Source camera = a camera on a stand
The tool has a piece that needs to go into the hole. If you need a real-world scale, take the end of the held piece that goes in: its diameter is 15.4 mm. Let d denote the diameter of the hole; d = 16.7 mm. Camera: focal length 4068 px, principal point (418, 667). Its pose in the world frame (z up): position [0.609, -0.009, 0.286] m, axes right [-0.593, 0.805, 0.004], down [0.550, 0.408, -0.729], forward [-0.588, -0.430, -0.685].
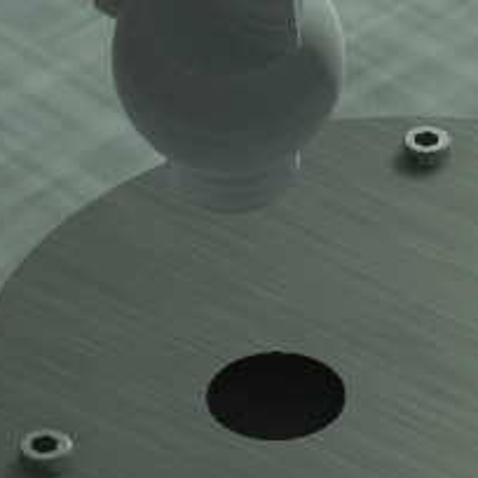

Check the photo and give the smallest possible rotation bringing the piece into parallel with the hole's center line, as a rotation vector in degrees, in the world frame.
[15, -19, 0]

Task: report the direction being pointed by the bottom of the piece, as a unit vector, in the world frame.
[-0.32, -0.26, -0.91]

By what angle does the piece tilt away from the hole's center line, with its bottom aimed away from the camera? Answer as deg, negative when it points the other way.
24

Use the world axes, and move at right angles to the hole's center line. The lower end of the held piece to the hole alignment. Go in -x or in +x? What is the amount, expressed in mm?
+x, 1.5 mm

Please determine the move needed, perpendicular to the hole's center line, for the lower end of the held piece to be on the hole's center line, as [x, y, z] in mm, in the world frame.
[1.5, 6.5, 0.0]

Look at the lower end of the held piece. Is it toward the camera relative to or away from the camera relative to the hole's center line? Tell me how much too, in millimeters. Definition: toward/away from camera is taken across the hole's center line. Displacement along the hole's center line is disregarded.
Away, 5.3 mm

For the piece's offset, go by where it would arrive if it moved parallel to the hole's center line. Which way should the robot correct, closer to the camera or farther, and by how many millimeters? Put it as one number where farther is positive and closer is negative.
-5.3 mm

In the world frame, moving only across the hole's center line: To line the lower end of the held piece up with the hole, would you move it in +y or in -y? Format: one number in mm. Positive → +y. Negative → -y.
6.5
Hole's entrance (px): (276, 395)
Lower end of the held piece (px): (233, 158)
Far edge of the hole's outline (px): (274, 351)
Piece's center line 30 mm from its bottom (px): (226, 19)

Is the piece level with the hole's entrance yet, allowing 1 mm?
No
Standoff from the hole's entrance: 30.9 mm
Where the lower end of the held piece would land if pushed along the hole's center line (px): (240, 368)
